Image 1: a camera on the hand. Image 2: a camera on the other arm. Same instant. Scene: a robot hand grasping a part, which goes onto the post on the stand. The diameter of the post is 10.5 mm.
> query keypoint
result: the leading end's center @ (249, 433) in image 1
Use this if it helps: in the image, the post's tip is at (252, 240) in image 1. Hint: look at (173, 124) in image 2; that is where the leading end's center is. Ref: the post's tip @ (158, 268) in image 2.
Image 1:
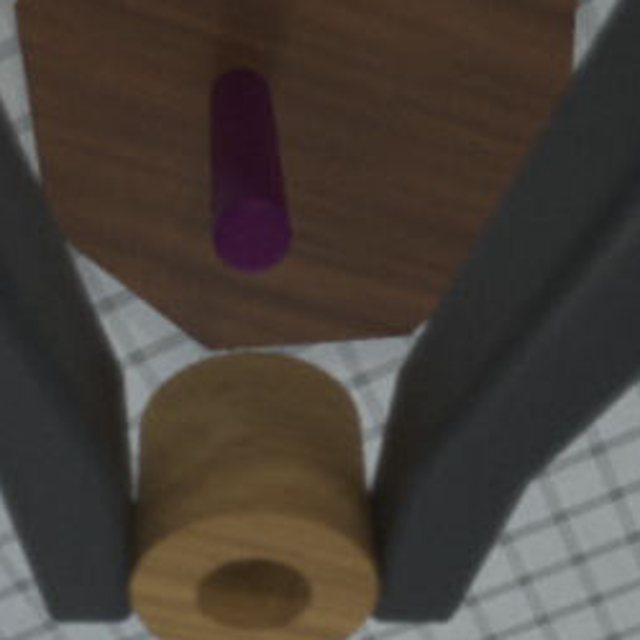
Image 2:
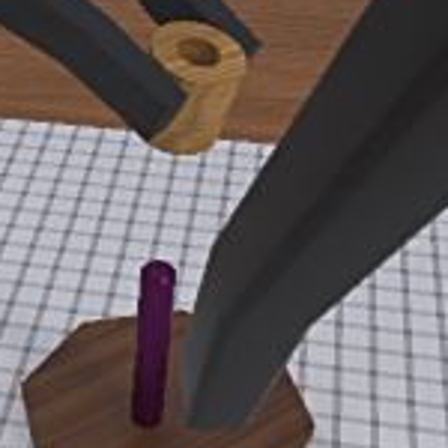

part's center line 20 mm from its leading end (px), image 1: (253, 582)
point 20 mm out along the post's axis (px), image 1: (257, 304)
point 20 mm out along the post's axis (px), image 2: (163, 210)
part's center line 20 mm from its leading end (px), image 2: (197, 57)
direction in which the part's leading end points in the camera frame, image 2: [-0.16, 0.57, 0.81]
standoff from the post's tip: 47.4 mm
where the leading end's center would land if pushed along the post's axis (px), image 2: (160, 274)
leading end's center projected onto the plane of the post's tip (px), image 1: (239, 254)
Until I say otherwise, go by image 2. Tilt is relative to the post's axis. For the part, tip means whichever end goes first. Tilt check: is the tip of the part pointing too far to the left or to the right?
left
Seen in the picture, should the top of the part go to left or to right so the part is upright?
left
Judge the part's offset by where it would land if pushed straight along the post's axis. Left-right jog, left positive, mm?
0.8 mm
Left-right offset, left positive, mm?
-0.8 mm
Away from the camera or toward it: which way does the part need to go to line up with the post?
away
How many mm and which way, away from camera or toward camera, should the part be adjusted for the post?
2.5 mm away from the camera.
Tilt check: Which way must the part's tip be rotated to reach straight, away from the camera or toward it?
The tip must be rotated 8.3° toward the camera.
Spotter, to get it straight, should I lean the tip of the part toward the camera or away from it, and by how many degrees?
Toward the camera, 8.3°
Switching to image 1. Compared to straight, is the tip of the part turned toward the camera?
Yes
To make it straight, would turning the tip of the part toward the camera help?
No
